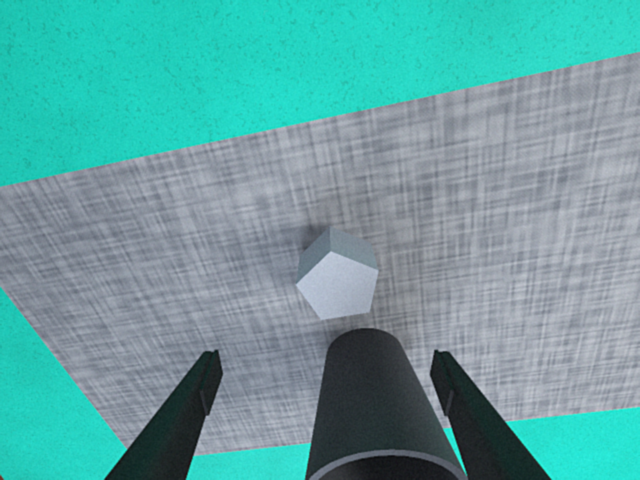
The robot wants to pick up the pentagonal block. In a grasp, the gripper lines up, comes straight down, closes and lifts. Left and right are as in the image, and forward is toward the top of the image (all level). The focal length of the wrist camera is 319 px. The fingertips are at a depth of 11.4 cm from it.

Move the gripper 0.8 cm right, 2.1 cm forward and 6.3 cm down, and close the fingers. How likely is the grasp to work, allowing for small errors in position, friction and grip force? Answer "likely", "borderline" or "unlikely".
unlikely
